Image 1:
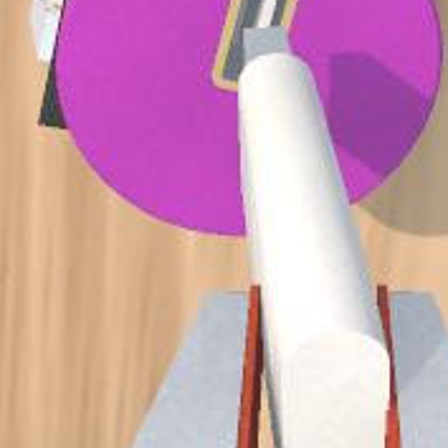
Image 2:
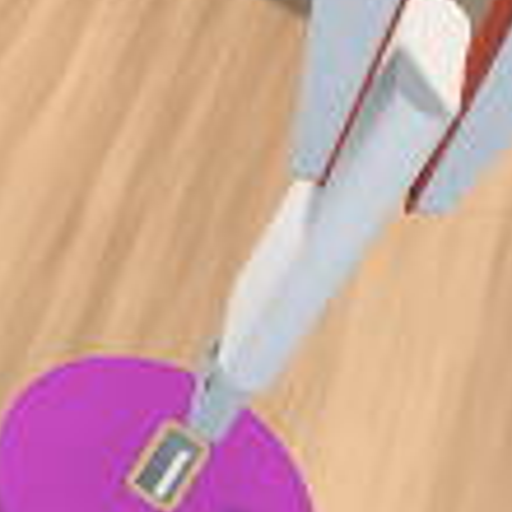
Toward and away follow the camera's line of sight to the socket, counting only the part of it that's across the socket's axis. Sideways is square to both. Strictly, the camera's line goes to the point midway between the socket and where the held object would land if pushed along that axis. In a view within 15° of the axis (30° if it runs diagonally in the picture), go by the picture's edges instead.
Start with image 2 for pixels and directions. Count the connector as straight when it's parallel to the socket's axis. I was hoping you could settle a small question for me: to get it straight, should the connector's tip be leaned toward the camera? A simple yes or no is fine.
Yes
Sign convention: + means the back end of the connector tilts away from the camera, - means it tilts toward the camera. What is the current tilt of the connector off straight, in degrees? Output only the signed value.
-3
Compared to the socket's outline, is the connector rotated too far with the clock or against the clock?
against
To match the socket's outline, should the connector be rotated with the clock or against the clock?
with
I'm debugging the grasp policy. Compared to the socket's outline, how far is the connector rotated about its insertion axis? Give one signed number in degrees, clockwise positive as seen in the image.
-16°
